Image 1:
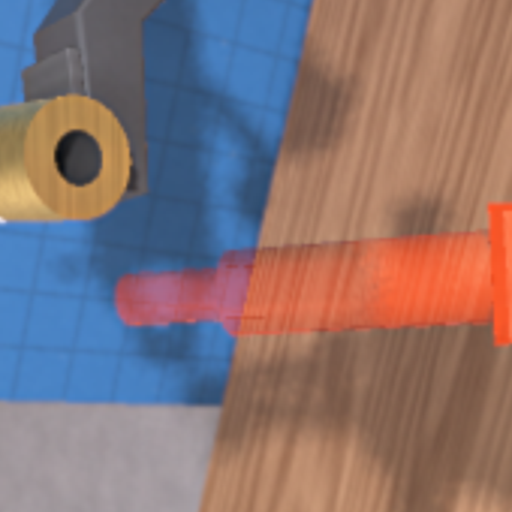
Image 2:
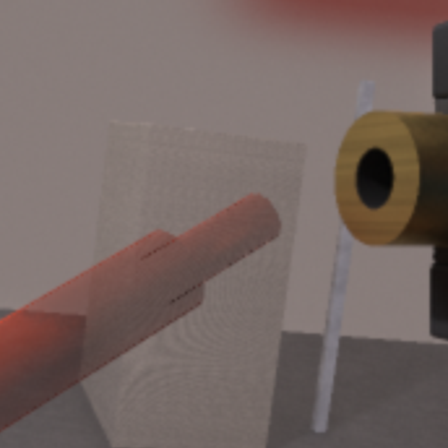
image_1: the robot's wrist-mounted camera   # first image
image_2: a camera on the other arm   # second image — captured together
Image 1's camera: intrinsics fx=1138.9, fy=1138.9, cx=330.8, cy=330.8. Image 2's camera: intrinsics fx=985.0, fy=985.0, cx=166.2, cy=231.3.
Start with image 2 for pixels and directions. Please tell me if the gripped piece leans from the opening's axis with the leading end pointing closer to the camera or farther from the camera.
Farther
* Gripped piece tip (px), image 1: (127, 299)
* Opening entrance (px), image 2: (374, 178)
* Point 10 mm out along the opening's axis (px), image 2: (281, 175)
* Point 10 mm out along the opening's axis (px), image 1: (137, 152)
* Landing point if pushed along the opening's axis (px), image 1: (110, 298)
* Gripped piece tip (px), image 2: (264, 215)
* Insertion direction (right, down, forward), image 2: [0.90, 0.00, 0.43]
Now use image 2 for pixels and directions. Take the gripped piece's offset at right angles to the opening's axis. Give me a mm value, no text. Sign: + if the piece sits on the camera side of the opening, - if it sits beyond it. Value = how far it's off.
-14
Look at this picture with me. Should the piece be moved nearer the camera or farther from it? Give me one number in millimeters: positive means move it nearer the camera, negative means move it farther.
+14 mm
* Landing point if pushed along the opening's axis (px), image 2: (288, 215)
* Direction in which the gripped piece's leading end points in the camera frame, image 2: [0.77, -0.45, 0.44]
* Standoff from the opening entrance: 3 mm
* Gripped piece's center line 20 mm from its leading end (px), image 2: (109, 309)
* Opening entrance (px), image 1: (79, 158)
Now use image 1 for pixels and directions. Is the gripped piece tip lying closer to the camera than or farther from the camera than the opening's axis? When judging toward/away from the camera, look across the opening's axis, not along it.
Farther
